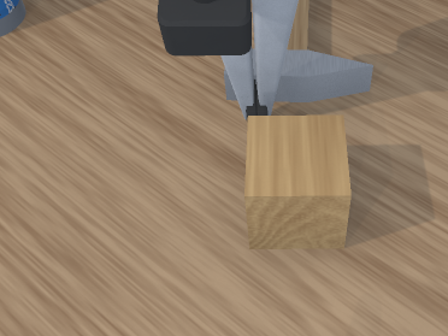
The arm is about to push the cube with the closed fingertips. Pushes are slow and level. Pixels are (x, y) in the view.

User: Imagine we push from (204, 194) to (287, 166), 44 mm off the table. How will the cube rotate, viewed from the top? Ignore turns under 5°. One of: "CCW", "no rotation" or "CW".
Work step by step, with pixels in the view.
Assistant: In the view, it goes mostly right.
The center of mass is at (296, 182). Projected to the push's height, it's at (296, 164).
The push's line passes through the center of mass.
Pushing right, through the center of mass, slides it with almost no turn.
Answer: no rotation
